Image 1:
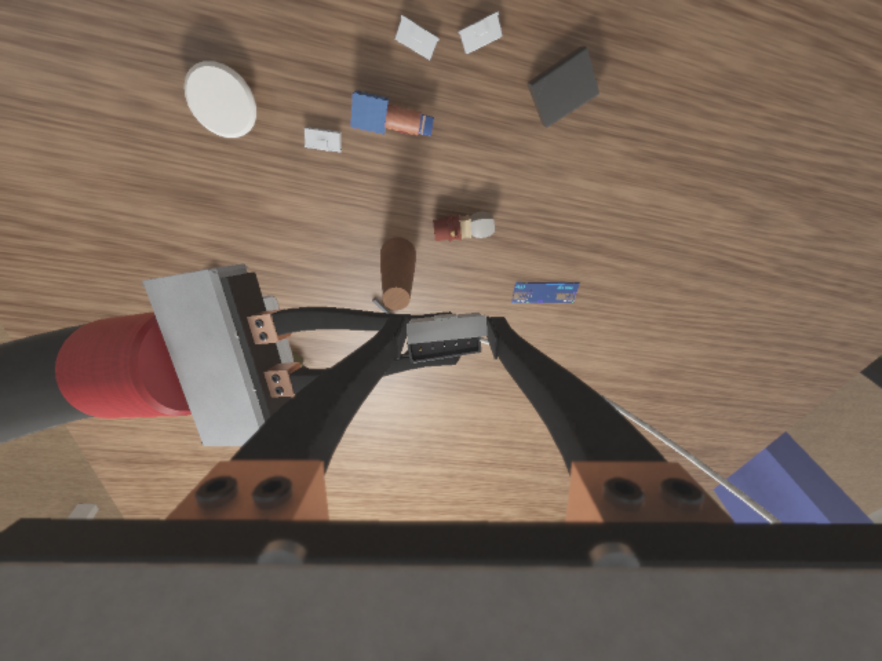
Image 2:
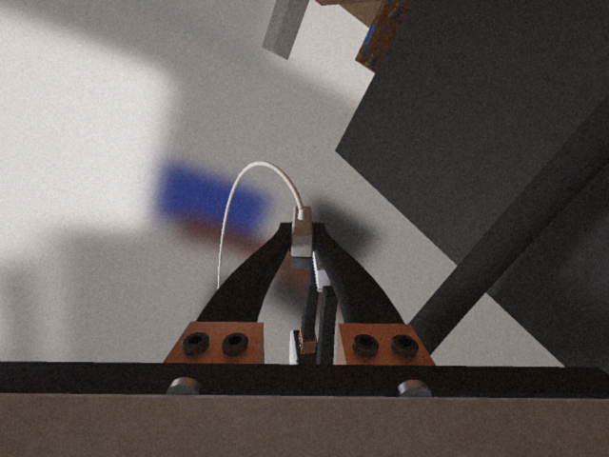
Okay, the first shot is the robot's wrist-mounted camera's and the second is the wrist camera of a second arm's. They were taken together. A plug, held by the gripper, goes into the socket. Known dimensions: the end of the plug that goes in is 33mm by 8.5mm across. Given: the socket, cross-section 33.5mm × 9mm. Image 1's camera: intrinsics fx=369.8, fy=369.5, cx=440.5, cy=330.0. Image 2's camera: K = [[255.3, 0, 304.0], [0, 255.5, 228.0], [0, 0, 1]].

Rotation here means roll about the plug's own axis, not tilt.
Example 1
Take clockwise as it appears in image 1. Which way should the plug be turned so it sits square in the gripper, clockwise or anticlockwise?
Clockwise
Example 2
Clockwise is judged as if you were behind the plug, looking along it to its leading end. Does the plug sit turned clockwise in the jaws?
No
